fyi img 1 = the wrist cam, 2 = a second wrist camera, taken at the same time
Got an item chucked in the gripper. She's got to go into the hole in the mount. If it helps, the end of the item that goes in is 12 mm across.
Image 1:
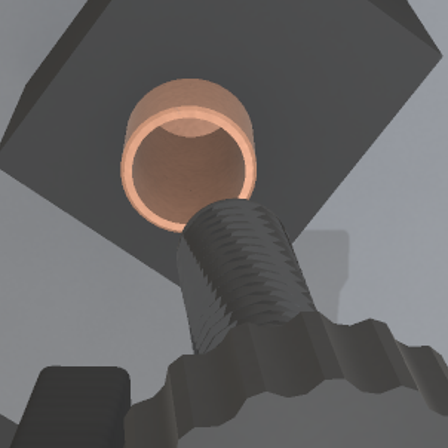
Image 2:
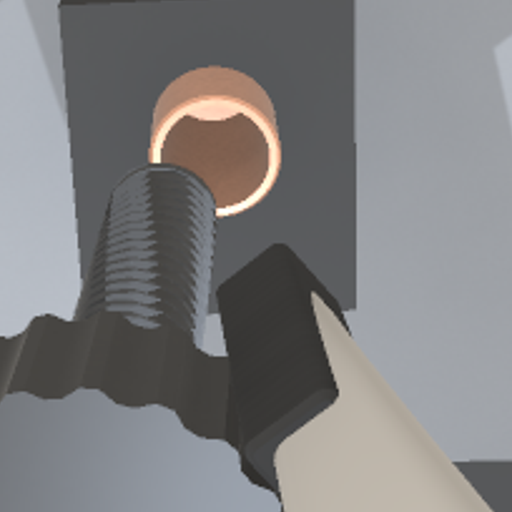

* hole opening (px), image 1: (188, 171)
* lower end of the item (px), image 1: (232, 249)
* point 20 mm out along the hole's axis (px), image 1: (187, 242)
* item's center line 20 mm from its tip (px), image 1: (257, 338)
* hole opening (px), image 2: (215, 158)
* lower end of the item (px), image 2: (163, 210)
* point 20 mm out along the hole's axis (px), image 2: (217, 229)
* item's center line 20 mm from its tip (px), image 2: (142, 308)
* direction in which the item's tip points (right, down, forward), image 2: [0.14, -0.38, 0.91]
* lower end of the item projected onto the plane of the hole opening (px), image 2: (166, 161)
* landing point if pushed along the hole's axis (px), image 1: (229, 198)

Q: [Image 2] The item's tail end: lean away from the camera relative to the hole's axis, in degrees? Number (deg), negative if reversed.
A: 3

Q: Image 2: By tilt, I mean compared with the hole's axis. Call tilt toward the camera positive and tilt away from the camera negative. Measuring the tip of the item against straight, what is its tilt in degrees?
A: +3°

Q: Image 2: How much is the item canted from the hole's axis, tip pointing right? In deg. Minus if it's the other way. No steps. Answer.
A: 4

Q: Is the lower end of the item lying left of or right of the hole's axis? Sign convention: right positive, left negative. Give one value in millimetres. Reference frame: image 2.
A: -6

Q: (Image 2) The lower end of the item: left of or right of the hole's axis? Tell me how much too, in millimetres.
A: 6 mm left
